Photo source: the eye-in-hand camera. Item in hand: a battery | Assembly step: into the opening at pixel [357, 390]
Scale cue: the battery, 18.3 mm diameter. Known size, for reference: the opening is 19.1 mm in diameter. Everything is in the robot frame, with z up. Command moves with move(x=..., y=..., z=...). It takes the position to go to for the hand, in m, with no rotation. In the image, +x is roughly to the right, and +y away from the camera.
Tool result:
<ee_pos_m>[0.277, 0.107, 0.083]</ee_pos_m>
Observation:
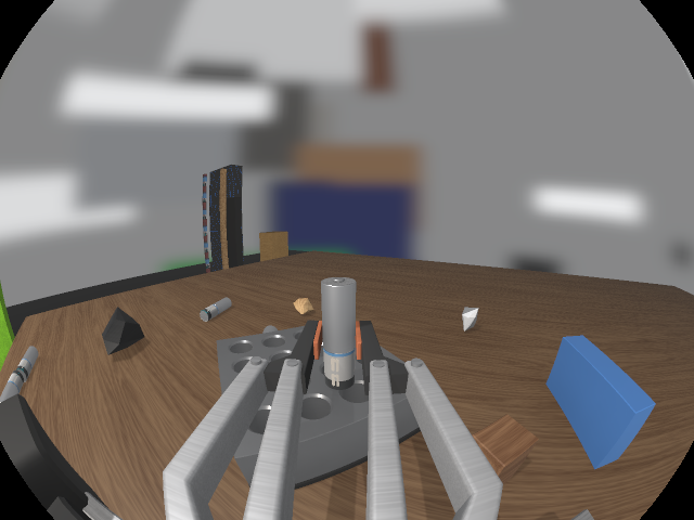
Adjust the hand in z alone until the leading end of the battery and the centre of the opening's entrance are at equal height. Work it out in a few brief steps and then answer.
Now at [0.277, 0.107, 0.083]
Move by [0.000, 0.000, -0.003]
x: 0.277 + 0.000 = 0.277
y: 0.107 + 0.000 = 0.107
z: 0.083 - 0.003 = 0.080
Final answer: move(x=0.277, y=0.107, z=0.080)
